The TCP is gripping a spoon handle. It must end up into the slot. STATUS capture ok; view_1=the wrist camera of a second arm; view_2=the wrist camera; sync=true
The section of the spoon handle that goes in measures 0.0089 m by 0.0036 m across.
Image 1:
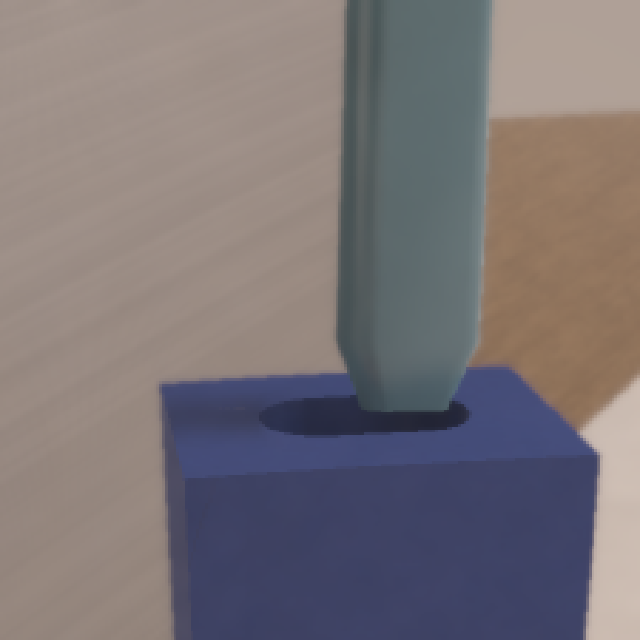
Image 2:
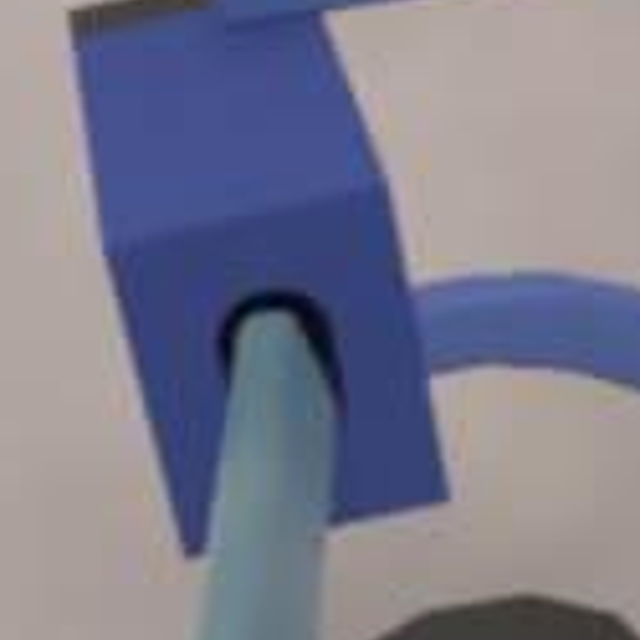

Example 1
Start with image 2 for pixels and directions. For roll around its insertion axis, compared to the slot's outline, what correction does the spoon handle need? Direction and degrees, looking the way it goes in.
Clockwise 13°
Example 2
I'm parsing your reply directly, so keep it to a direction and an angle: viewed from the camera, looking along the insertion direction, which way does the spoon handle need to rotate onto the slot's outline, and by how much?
clockwise 13°
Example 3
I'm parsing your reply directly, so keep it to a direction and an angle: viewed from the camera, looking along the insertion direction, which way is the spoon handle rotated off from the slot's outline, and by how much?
counterclockwise 13°
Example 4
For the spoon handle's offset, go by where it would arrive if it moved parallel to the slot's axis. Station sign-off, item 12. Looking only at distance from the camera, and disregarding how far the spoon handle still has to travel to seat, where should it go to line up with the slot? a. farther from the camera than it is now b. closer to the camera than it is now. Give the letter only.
a
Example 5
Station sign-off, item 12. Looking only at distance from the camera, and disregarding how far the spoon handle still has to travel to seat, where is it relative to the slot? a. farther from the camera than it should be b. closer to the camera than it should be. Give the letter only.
b
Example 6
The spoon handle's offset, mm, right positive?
0.9 mm
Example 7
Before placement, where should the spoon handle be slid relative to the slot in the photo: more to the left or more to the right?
It should be slid more to the left.
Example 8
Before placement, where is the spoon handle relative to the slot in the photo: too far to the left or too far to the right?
It's too far to the right.
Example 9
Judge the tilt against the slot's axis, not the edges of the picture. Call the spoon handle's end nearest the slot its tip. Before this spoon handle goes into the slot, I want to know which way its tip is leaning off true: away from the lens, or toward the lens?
Away from the lens
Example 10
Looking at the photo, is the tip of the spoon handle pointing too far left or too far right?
It's pointing too far right.
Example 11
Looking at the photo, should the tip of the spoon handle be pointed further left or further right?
It should be pointed further left.
